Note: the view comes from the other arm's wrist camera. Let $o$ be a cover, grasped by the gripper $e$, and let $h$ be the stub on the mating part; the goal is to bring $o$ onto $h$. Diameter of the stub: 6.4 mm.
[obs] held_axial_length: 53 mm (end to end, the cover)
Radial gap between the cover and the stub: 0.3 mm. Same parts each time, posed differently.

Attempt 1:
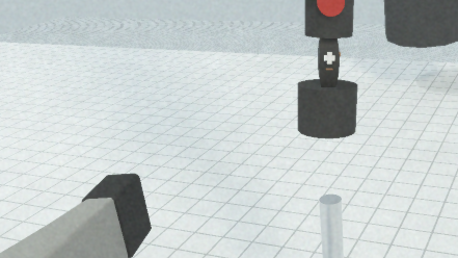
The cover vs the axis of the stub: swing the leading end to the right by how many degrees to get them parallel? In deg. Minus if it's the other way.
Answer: 4

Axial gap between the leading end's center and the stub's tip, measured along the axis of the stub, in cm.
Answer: 2.2 cm

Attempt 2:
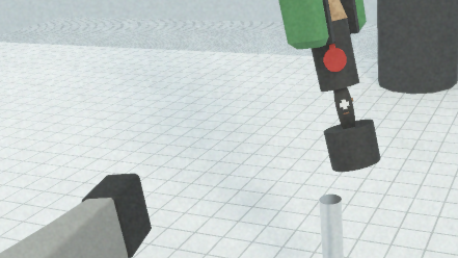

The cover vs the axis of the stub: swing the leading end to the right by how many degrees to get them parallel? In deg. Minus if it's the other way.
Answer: -10

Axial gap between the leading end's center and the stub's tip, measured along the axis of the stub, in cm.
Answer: 0.4 cm

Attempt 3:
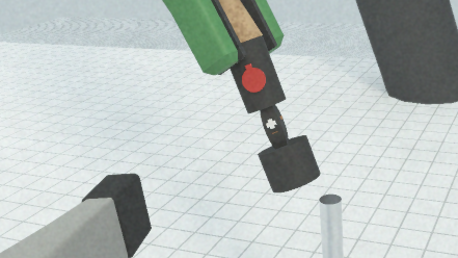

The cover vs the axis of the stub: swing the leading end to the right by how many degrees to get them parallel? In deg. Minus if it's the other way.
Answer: -17

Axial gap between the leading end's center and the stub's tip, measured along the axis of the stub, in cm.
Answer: 0.3 cm

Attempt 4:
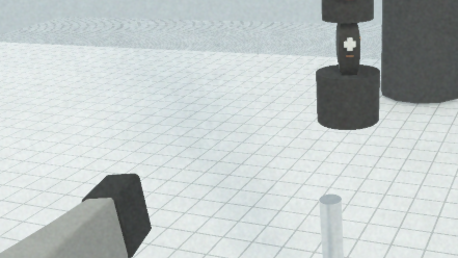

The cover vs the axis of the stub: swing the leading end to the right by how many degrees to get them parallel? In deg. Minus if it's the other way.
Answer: 1

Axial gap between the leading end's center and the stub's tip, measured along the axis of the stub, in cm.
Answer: 2.7 cm

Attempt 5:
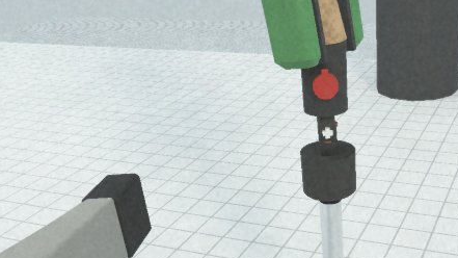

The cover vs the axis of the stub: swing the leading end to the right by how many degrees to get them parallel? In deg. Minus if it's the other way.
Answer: 0

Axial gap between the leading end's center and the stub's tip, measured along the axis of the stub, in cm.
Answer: 0.3 cm

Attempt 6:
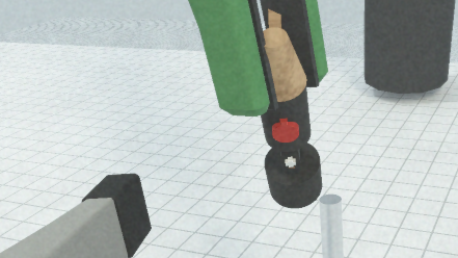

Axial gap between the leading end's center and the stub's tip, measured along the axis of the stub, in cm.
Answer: 0.4 cm

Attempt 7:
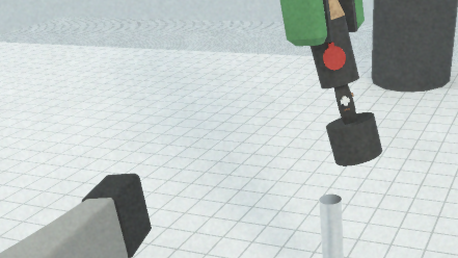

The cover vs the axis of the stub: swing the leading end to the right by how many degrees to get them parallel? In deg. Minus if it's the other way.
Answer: -12

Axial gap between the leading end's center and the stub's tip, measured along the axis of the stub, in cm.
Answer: 0.4 cm

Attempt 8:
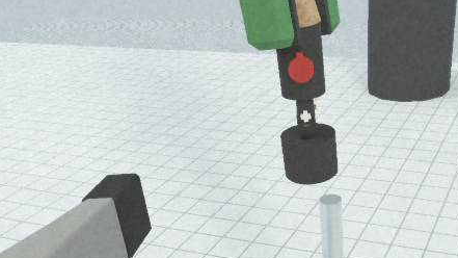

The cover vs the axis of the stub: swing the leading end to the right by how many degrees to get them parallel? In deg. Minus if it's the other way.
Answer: -2

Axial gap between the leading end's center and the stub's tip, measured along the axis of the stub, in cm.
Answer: 0.7 cm
